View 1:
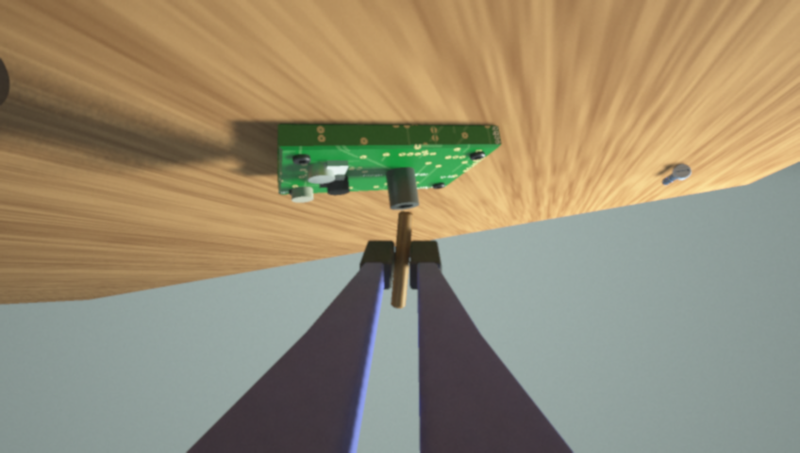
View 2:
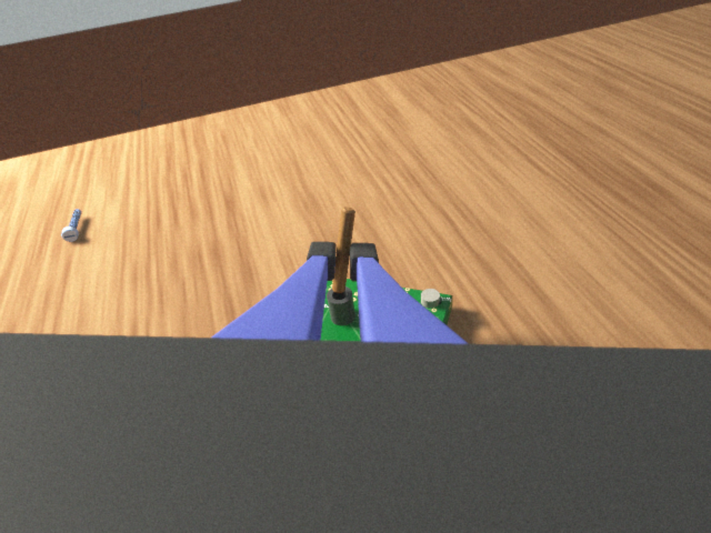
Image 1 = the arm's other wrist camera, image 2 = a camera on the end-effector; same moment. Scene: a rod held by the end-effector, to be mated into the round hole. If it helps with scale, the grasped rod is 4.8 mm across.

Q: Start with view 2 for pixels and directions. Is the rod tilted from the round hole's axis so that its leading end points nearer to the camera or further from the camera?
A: nearer
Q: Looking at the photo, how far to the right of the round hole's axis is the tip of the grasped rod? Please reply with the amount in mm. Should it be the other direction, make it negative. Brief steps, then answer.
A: Leading end at (338, 290), round hole at (339, 294)
Gap along the axis ≈ 1.7 mm
Pushed straight in, it lands at (339, 294)
Its miss has a component of 0.5 px to the left
Scale that way ≈ 2.75 px/mm
Offset = 0.5 / 2.75 = 0.2 mm
Final answer: -0.2
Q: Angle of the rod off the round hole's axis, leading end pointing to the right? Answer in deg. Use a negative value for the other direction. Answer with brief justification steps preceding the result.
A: Leading end at (338, 290)
30 mm back along its center line: (348, 212)
If it were straight, that would be at (327, 224)
The difference has a component of 23.0 px to the right
At about 3.01 px/mm, that's 23.0 / 3.01 = 7.6 mm
Its back end leans asin(7.6 / 30) = 15° that way, so its leading end points to the left
Final answer: -15
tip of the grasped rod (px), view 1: (406, 211)
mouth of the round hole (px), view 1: (404, 206)
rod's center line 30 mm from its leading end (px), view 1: (398, 303)
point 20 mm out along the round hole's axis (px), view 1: (413, 269)
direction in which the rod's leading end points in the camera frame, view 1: [0.08, -0.99, -0.12]
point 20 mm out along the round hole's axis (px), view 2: (332, 252)
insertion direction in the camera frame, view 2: [0.10, 0.75, 0.65]
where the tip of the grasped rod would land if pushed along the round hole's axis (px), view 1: (405, 206)
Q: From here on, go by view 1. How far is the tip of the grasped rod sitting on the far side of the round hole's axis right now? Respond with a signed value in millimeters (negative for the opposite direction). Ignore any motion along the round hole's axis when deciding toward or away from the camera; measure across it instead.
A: 0.2
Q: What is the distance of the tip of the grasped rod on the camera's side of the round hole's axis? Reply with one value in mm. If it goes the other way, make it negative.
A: -0.2
